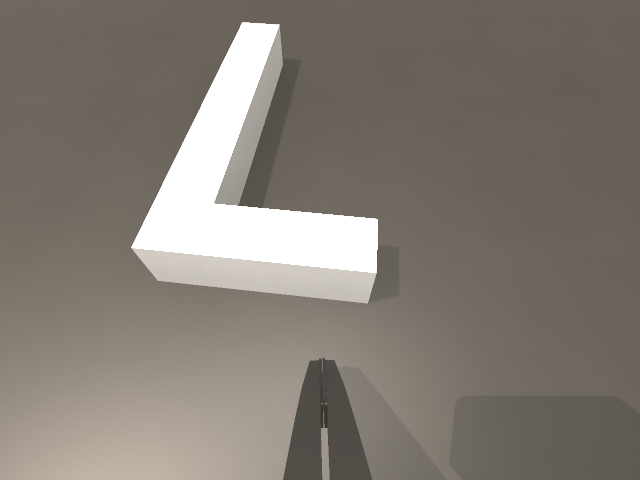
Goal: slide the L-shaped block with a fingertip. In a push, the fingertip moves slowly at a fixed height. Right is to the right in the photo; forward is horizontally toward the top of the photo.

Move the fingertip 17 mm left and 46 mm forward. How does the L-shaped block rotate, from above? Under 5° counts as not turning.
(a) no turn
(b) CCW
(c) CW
a

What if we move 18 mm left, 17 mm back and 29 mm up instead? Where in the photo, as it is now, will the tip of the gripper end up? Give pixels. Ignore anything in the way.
[240, 416]
